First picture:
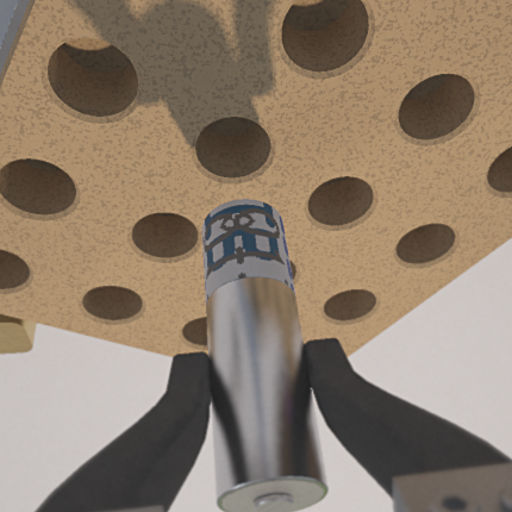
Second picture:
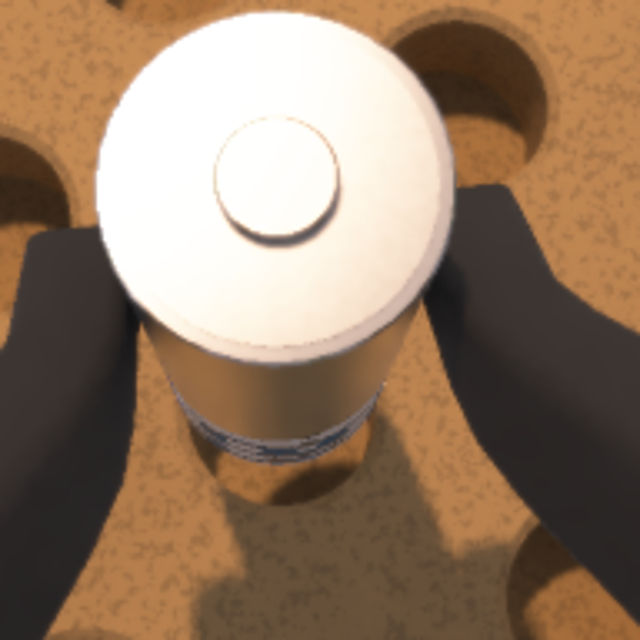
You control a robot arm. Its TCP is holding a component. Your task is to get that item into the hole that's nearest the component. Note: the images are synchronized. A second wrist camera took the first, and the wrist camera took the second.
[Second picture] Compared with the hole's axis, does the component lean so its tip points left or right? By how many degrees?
0°

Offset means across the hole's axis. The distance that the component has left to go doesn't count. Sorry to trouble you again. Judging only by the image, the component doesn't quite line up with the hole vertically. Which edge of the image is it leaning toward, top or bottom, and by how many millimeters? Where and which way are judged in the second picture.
Top, 2 mm

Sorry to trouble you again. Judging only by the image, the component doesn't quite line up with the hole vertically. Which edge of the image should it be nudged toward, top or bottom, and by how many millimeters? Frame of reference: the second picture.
Bottom, 2 mm
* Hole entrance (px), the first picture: (233, 151)
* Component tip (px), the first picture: (242, 228)
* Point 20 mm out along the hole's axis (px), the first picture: (239, 200)
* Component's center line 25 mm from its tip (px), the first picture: (251, 305)
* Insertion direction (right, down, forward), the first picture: [-0.12, -0.79, 0.60]
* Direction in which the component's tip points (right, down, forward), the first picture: [-0.12, -0.79, 0.60]
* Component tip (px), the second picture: (278, 354)
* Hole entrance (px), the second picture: (282, 406)
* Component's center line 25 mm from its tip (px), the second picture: (278, 311)
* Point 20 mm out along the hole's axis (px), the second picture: (282, 383)
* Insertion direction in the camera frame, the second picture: [-0.03, 0.30, 0.95]
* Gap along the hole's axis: 28 mm
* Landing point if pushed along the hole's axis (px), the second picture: (278, 390)
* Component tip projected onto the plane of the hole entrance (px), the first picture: (234, 156)
